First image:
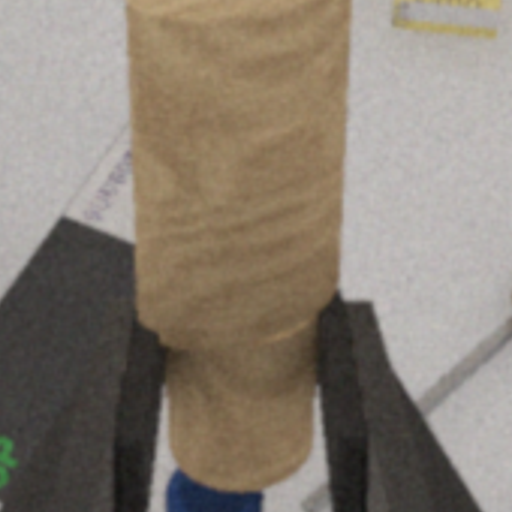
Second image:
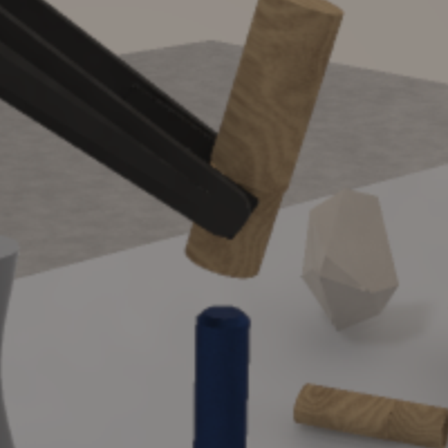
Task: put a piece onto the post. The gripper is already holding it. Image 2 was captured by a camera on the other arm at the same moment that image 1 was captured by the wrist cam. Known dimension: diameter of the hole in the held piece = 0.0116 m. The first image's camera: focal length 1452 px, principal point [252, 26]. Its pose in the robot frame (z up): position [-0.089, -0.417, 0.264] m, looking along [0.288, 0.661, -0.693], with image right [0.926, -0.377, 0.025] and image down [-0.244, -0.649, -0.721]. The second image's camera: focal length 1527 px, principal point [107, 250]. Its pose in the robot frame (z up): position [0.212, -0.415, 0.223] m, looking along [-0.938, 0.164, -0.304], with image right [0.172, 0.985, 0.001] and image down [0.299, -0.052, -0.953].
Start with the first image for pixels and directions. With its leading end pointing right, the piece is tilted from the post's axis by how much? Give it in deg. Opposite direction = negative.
1
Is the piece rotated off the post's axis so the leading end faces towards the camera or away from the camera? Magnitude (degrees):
towards, 15°
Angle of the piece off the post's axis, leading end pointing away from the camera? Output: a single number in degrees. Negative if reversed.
-15
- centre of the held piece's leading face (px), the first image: [240, 437]
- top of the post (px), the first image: [214, 489]
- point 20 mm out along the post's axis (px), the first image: [216, 386]
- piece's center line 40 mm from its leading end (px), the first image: [241, 102]
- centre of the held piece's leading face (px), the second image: [221, 262]
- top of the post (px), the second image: [223, 311]
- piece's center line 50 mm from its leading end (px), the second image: [298, 11]
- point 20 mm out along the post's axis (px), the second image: [225, 213]
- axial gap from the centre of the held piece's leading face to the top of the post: 0.011 m
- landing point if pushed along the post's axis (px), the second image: [219, 316]
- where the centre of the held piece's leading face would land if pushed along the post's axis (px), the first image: [238, 491]
